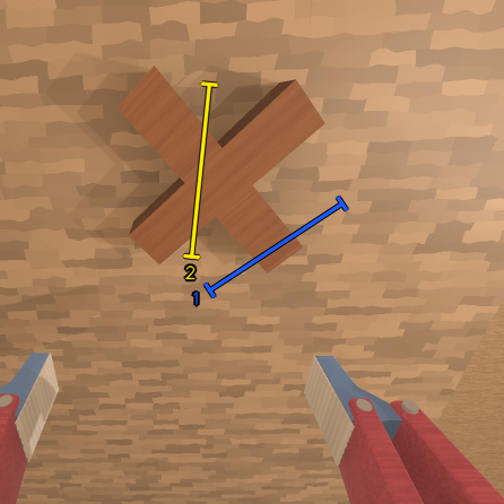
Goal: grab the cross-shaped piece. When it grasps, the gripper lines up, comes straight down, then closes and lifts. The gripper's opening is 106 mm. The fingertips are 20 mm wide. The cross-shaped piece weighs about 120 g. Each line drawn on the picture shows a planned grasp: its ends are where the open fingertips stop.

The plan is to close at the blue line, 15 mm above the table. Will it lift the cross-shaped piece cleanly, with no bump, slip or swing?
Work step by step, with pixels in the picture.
Open fingertips: (209, 290) and (342, 203)
Way in: clear.
The fingers overlap it by 14 mm from their tips.
Width at the pads: 28 mm
Once gripped, the pads press on it head-on.
Weight: about 120 g
Center of mass: (215, 178), 64 mm horizontally from the middle of where it's gripped
The pads can hold that.
Answer: Yes
